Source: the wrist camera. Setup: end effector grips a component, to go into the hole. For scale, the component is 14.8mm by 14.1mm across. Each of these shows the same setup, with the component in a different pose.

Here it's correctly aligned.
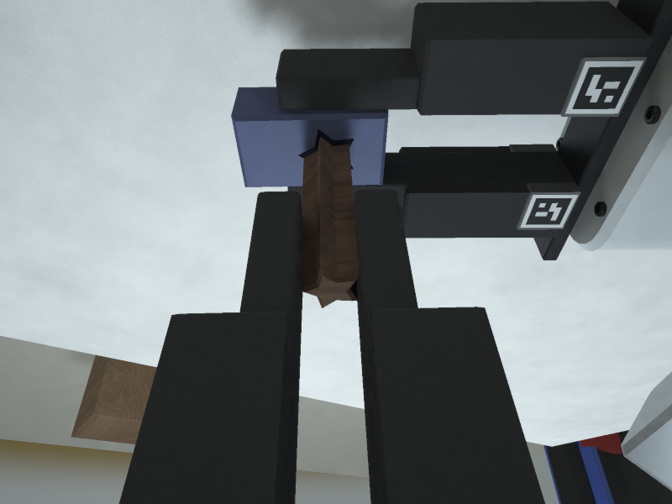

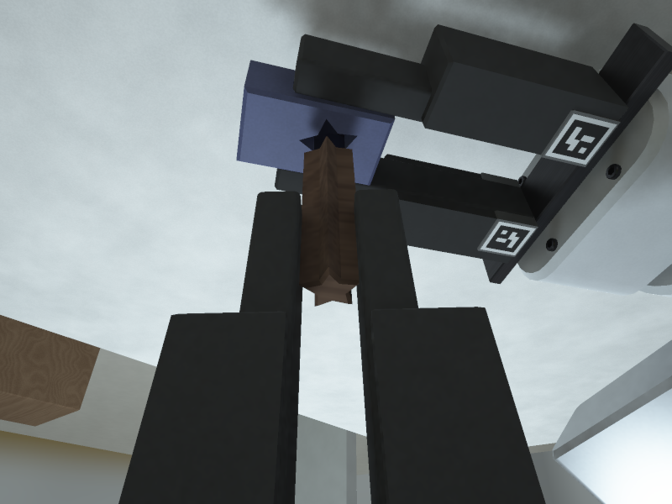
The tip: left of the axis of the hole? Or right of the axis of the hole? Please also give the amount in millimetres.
Left, 0.1 mm
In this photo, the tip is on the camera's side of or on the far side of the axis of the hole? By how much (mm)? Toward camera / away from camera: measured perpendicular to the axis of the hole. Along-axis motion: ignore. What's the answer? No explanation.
0.0 mm
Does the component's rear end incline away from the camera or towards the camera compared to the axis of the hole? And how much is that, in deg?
0°
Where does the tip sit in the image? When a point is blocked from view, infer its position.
(328, 155)

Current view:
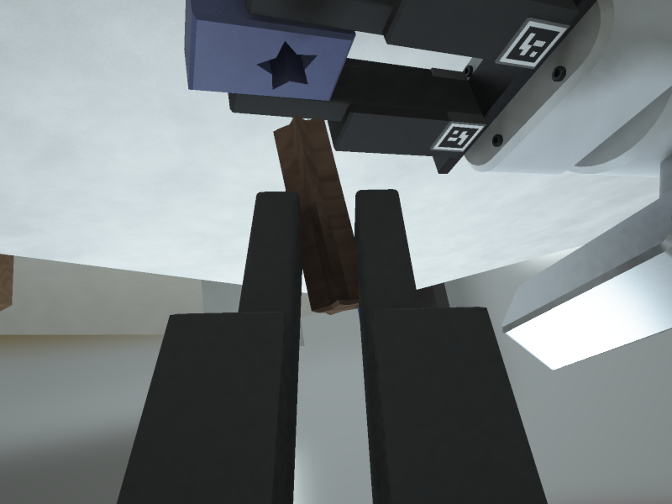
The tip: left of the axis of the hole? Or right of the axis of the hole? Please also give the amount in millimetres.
Left, 0.6 mm
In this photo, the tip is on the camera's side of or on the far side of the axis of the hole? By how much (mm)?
Far side, 1.6 mm
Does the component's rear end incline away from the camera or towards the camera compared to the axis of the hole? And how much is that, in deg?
Away, 6°
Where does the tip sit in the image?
(299, 127)

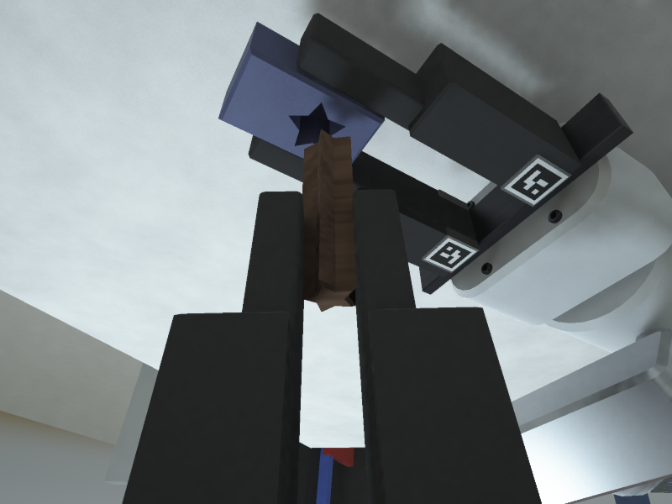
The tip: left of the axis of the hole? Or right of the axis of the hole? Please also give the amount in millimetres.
Right, 4.6 mm
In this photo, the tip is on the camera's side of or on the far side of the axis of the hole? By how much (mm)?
Camera's side, 0.7 mm
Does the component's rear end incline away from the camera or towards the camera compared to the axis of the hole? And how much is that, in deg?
Away, 5°
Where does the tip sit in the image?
(329, 146)

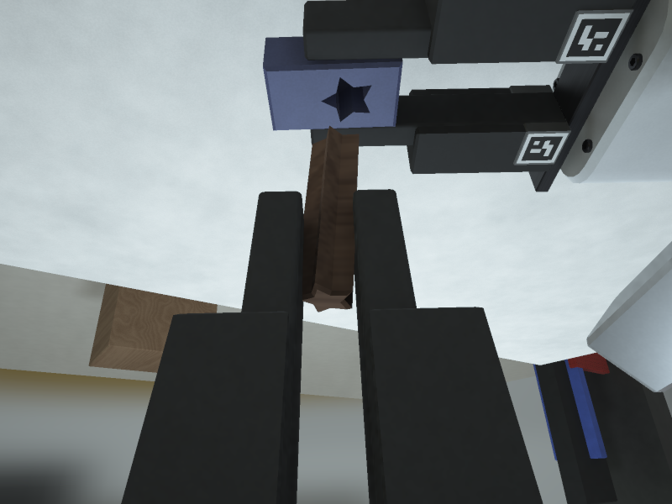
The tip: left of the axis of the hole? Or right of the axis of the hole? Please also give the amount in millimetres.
Left, 4.4 mm
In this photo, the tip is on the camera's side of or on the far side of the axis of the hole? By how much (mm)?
Camera's side, 6.4 mm
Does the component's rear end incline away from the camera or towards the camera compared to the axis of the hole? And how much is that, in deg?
Away, 1°
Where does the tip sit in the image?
(338, 143)

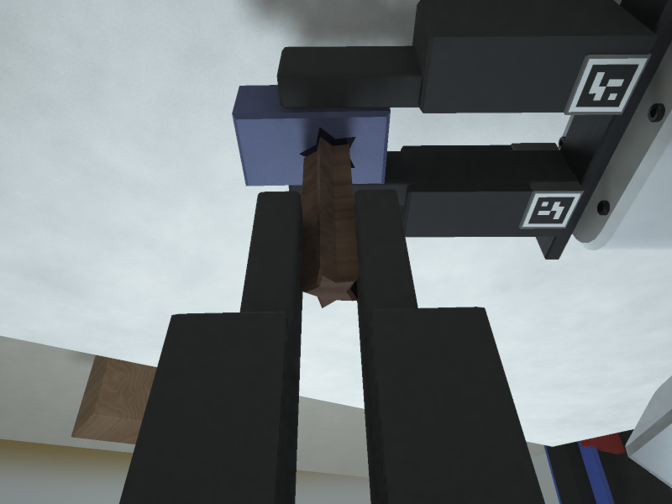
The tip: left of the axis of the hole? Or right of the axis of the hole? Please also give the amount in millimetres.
Left, 0.5 mm
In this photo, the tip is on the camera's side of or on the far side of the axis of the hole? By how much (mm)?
Far side, 0.8 mm
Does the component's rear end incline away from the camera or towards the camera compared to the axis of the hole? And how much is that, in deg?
0°
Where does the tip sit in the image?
(328, 155)

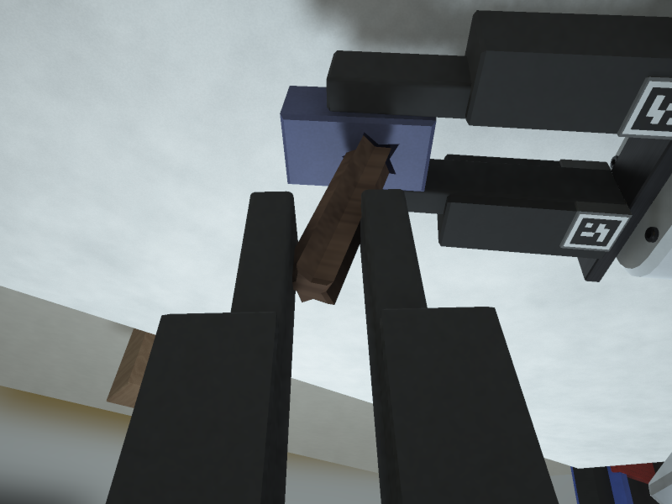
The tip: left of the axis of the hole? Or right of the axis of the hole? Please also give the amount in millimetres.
Left, 0.5 mm
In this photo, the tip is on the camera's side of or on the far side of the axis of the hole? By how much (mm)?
Camera's side, 2.1 mm
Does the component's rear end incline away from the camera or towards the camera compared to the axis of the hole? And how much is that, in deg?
Away, 2°
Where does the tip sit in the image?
(371, 155)

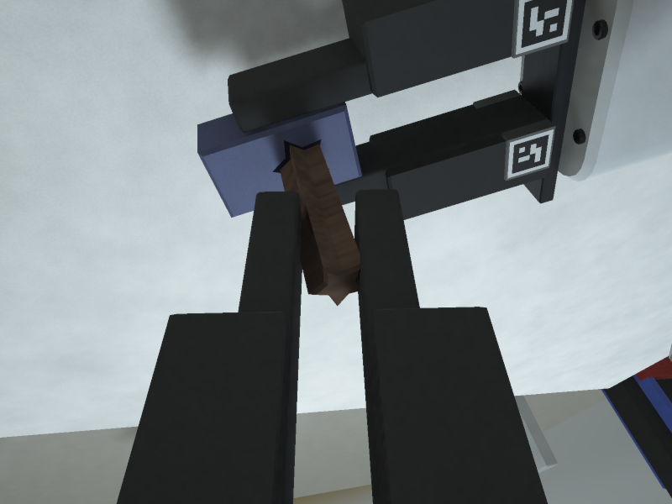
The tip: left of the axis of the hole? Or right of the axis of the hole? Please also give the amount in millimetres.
Right, 0.6 mm
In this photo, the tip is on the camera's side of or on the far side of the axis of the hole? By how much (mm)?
Camera's side, 0.4 mm
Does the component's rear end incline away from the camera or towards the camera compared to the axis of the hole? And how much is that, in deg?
0°
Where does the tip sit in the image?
(303, 161)
